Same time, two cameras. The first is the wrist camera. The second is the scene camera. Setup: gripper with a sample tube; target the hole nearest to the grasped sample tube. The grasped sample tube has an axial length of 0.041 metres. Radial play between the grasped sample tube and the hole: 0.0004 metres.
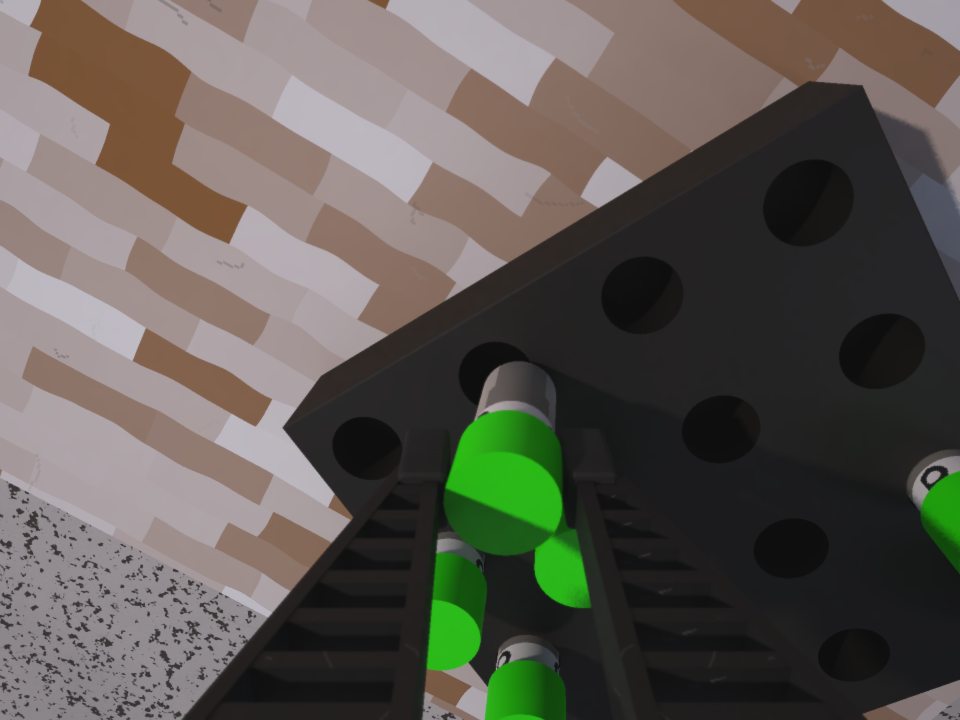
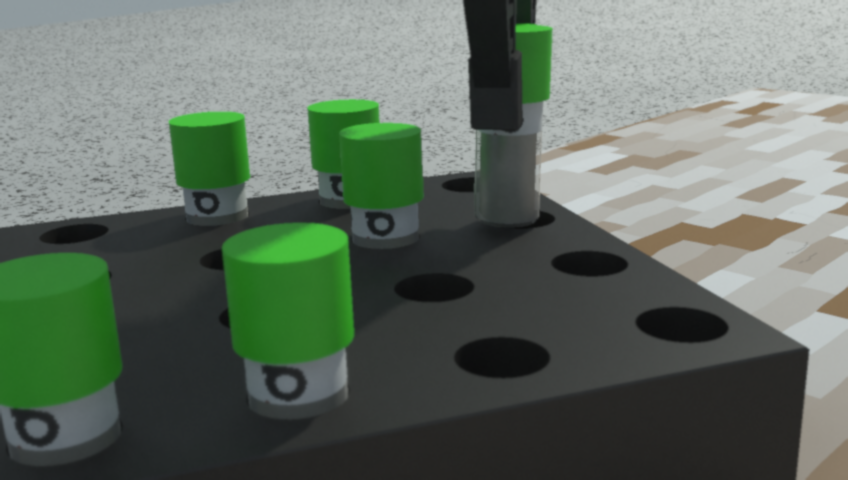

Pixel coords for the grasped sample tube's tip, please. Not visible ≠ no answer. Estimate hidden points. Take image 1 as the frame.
(519,393)

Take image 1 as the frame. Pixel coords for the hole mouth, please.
(496,377)

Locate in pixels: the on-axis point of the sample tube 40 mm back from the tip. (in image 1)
(502,502)

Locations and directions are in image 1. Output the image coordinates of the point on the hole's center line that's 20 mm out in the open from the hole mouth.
(487,424)

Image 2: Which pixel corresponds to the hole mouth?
(522,218)

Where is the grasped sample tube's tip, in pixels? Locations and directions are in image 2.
(506,218)

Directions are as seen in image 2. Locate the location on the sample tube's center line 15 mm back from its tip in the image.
(508,151)

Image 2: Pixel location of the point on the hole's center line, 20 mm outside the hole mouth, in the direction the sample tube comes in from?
(521,129)

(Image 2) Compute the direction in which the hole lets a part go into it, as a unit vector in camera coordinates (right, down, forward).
[0.03, 0.95, 0.32]

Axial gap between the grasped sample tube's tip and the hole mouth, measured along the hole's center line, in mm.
1.3 mm

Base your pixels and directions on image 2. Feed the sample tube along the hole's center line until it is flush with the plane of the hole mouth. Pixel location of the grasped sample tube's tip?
(506,224)

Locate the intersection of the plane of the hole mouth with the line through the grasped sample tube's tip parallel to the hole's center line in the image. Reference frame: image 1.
(519,390)

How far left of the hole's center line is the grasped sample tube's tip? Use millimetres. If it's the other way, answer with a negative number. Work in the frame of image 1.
-4.9

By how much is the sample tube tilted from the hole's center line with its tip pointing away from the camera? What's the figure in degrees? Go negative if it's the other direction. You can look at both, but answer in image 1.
2

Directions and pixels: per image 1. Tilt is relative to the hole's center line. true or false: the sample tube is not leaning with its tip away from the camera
false

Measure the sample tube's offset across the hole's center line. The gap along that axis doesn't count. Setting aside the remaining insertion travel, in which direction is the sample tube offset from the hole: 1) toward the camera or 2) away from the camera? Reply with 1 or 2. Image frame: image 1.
2

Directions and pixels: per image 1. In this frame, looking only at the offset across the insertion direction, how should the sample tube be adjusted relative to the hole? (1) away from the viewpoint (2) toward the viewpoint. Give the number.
2

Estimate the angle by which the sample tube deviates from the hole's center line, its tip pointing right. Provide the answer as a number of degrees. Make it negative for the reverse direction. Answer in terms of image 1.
1
